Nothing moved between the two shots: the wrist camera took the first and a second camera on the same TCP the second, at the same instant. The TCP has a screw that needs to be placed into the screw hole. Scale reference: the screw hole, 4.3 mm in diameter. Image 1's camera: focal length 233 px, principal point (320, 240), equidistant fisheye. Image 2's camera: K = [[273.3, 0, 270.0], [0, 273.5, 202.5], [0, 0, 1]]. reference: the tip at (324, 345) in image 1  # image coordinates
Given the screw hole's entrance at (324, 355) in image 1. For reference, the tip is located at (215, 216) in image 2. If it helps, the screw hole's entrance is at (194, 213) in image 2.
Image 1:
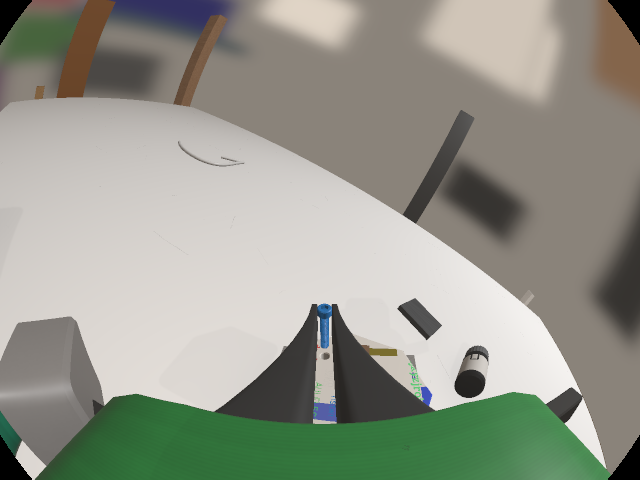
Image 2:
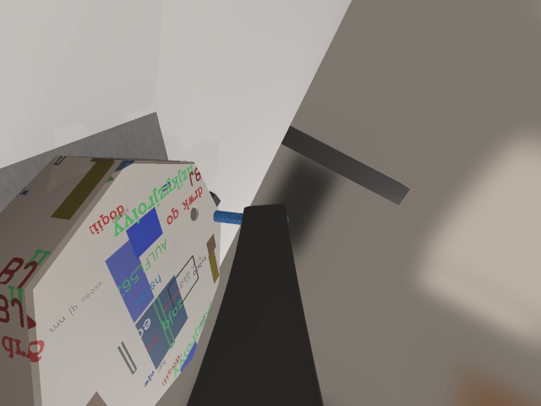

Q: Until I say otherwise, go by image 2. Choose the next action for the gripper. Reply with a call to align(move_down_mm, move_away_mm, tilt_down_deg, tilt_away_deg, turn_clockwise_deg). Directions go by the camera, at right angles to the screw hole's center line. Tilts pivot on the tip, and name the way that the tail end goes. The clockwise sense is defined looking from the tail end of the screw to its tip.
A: align(0.0, 0.0, 0, 0, 0)

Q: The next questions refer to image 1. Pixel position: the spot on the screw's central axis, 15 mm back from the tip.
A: (324, 323)

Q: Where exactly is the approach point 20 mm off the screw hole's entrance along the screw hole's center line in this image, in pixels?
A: (324, 328)

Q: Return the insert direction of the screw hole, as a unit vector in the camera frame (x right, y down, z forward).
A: [0.01, 0.92, 0.39]

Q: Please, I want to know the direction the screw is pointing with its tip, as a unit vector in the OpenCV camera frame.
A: [0.02, 0.92, 0.39]

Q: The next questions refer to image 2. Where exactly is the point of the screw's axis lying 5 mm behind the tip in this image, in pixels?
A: (229, 217)

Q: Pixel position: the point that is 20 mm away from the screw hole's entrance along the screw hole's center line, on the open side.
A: (250, 220)

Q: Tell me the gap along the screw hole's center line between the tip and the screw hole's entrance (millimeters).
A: 8

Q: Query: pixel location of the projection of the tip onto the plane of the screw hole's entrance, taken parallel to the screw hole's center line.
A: (194, 213)

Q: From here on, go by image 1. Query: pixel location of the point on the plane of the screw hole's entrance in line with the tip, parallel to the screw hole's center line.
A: (324, 355)
